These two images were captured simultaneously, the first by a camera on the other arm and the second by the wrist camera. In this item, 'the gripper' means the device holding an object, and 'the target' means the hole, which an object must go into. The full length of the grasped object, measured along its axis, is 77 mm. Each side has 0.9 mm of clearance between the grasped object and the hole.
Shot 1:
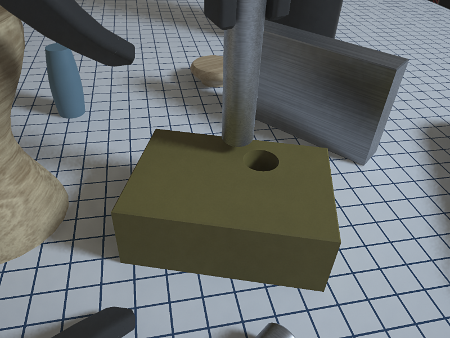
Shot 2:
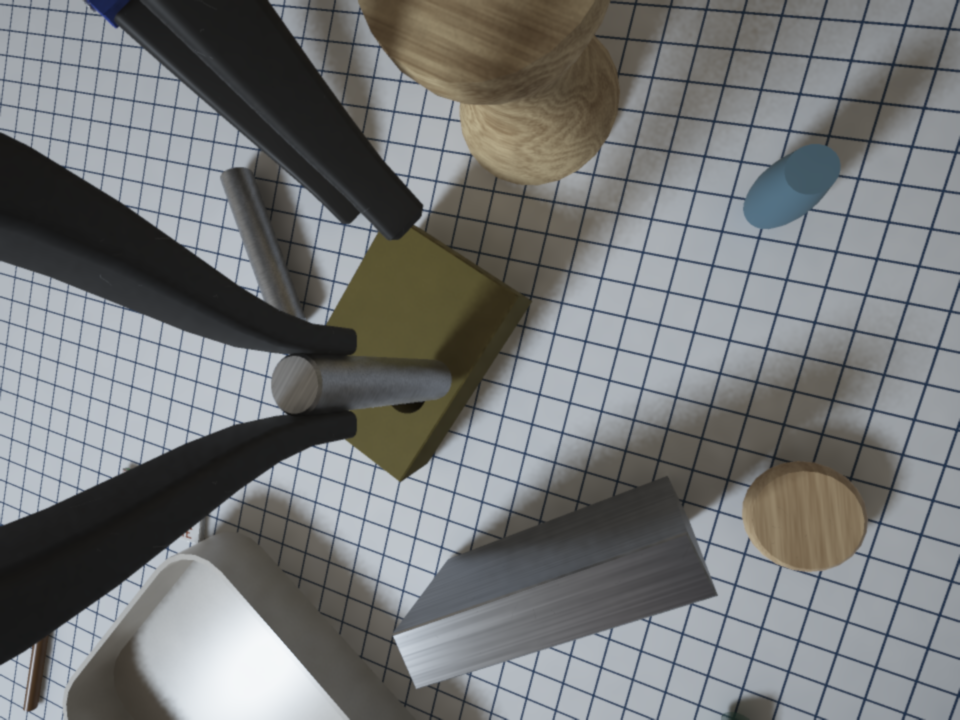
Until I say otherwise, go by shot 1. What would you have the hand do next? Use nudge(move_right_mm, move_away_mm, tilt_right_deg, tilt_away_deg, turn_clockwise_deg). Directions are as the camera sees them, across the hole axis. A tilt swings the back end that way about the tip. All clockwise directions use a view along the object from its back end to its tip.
nudge(12.1, -8.4, 1, 7, 0)
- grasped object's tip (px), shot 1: [237, 137]
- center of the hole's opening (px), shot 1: [261, 160]
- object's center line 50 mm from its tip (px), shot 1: [243, 35]
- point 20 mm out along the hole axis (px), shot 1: [265, 122]
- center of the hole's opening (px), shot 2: [406, 392]
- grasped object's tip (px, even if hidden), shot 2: [433, 379]
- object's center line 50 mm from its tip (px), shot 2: [358, 382]
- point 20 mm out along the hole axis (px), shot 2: [384, 398]
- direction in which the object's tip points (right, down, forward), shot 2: [0.34, 0.02, 0.94]
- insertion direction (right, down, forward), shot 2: [0.26, -0.05, 0.97]
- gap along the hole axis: 5.6 mm
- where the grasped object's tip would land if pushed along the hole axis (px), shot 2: [438, 378]
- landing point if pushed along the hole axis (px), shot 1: [236, 147]
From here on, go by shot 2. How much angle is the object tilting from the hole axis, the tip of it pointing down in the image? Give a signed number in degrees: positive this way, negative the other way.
5
